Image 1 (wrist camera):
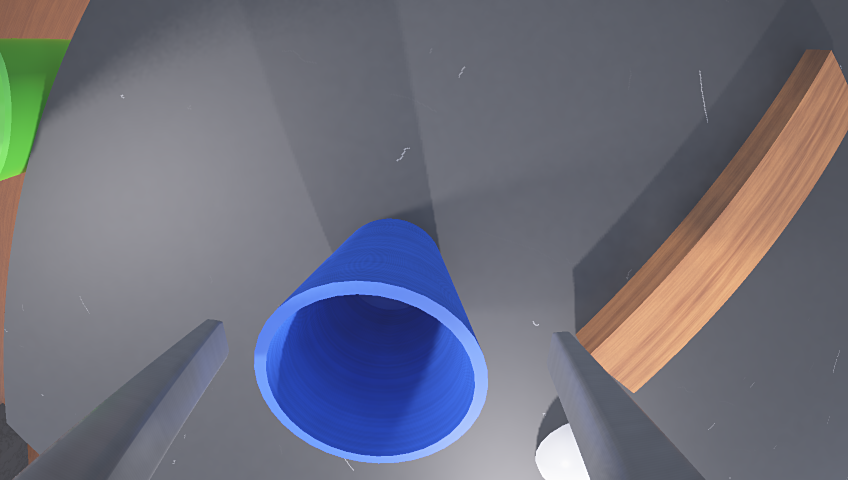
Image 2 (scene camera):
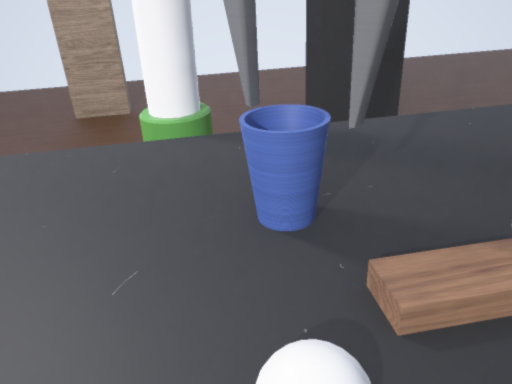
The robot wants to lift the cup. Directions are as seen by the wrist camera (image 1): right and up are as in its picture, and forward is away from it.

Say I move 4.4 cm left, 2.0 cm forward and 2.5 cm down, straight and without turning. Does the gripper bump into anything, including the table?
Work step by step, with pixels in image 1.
Path of the gripper's tip: (382, 347) to (258, 397)
Height above the table: 8.0 cm to 6.9 cm
After 2.1 cm, a finger hits the cup at (483, 401).
Answer: Yes.

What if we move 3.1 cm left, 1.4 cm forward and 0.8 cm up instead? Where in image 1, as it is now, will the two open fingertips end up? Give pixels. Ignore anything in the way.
(163, 295) and (430, 310)

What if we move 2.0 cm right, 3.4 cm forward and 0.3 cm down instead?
(322, 325) and (574, 328)

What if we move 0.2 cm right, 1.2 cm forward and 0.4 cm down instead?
(250, 341) and (544, 351)

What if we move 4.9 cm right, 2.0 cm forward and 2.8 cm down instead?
(407, 413) and (656, 400)

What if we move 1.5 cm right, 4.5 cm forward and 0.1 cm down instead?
(317, 315) and (551, 319)

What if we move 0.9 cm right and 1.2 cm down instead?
(257, 379) and (577, 387)

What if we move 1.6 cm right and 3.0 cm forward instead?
(308, 319) and (567, 324)

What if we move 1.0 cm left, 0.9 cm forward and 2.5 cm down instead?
(219, 404) and (502, 421)
